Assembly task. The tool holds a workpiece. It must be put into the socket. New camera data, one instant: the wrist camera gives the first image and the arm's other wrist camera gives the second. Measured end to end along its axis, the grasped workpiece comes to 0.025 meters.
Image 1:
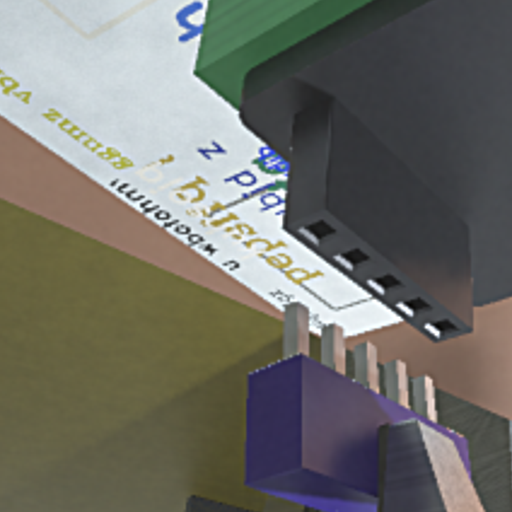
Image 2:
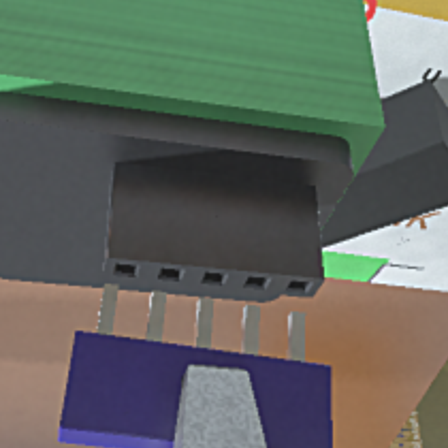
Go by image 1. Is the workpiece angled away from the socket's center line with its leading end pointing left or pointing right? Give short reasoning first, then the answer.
Leading end at [364, 346]
20 mm back along its center line: [371, 476]
If it were straight, that would be at [360, 475]
The difference has a component of 11.7 px right
At about 7.25 px/mm, that's 11.7 / 7.25 = 1.6 mm
Its tail end leans asin(1.6 / 20) = 5° that way, so its leading end points left
Answer: left
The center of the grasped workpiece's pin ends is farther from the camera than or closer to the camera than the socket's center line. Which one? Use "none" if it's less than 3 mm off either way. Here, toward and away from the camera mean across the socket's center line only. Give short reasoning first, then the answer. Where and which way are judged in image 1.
Image 1: leading end at [364, 346], socket at [386, 284]
Image 2: leading end at [205, 301], socket at [214, 279]
Let g be the gap along the axis, d the offset away from image 1's camera, and s the offset to the right in image 1
s ≈ -3.0 mm
In image 1 it looks 9.5 mm out along the axis: 0.85 g + 0.53 d + 0.01 s = 9.5
In image 2 it looks 3.7 mm out along the axis: 0.88 g - 0.36 d + 0.32 s = 3.7
Solving: g = 7.6 mm, d = 5.7 mm
Answer: farther
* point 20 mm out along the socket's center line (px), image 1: [383, 407]
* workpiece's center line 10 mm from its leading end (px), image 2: [201, 357]
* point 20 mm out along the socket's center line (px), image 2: [215, 384]
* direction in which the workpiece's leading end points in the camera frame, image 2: [0.06, -0.87, 0.50]
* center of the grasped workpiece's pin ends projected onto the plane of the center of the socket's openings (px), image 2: [205, 262]
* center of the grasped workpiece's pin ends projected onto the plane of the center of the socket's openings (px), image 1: [366, 303]
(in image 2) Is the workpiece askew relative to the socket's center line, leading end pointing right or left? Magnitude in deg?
right, 4 deg
